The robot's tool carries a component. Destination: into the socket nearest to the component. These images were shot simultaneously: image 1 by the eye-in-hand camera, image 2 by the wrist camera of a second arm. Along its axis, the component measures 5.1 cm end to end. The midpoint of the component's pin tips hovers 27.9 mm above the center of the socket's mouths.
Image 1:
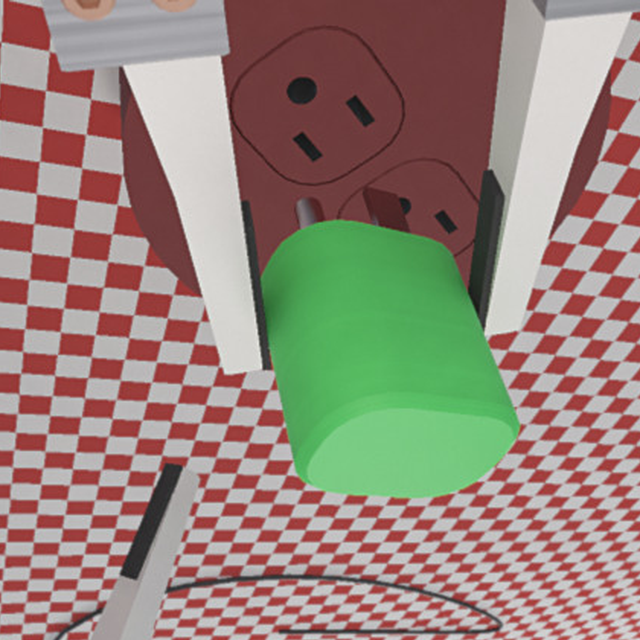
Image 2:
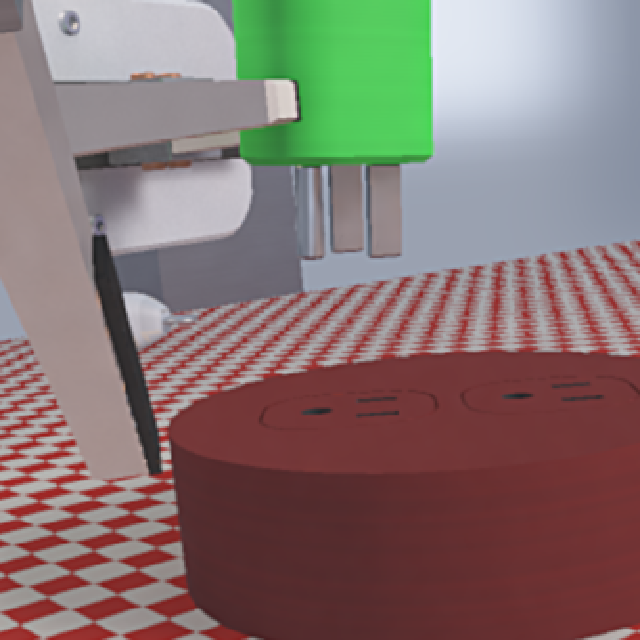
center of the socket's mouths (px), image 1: [319, 112]
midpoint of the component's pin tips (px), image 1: [337, 213]
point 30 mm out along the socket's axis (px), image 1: [348, 210]
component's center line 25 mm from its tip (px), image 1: [369, 318]
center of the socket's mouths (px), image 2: [349, 408]
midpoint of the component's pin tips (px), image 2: [340, 256]
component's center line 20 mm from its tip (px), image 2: [337, 138]
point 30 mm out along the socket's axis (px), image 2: [334, 243]
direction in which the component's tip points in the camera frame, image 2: [0.01, 0.97, 0.26]
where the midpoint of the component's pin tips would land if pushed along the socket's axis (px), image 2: [354, 411]
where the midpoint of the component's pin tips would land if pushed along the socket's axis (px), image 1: [311, 122]
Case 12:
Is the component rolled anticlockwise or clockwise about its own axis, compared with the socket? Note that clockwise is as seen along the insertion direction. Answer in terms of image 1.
anticlockwise
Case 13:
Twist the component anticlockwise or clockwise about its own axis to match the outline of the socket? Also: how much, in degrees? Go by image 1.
31.5° clockwise
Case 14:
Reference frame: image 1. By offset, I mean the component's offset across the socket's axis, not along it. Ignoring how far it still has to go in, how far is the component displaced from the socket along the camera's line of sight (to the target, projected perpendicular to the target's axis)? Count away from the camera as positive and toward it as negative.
+1.7 mm
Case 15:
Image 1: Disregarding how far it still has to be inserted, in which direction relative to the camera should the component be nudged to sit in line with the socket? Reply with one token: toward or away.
toward
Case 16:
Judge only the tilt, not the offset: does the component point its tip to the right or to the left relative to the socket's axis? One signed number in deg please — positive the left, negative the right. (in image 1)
1.0
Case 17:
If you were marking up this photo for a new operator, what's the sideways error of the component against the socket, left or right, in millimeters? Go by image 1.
Left, 2.0 mm
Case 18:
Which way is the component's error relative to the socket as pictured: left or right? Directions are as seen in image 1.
Left
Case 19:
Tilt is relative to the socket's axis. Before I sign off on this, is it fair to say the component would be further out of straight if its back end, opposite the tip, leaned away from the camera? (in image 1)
Yes
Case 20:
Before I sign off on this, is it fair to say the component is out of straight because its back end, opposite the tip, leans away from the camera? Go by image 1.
Yes
